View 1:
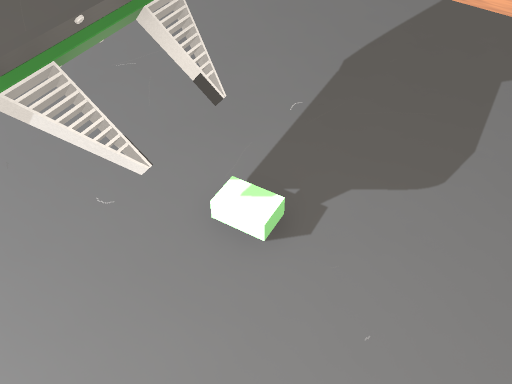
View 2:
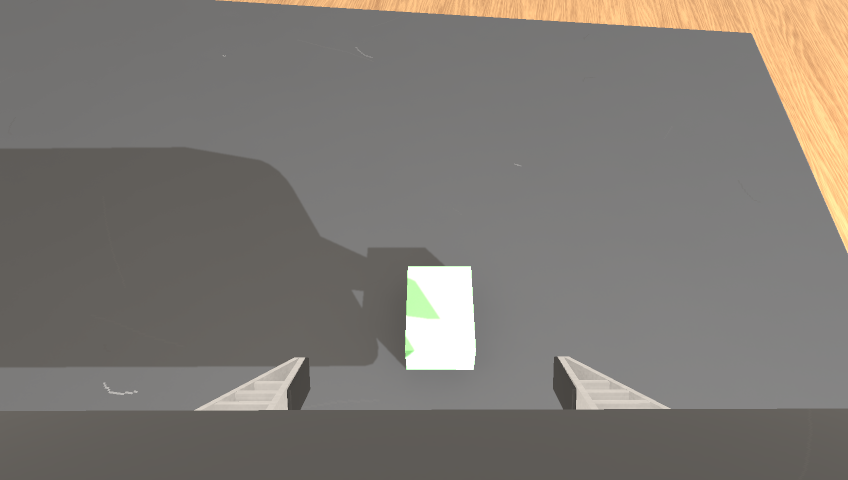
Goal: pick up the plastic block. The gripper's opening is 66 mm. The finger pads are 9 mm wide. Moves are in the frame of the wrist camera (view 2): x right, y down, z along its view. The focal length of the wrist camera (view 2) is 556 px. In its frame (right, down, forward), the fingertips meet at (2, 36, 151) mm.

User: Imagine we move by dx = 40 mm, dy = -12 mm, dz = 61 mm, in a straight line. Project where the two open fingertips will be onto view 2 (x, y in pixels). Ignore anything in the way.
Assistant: (446, 302) and (620, 301)

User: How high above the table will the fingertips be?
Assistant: 5 mm

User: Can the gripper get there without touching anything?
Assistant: No

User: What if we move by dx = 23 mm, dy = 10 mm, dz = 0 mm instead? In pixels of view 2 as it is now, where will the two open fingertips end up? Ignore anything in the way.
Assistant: (393, 409) and (636, 409)

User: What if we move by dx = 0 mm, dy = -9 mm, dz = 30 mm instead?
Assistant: (328, 322) and (531, 321)
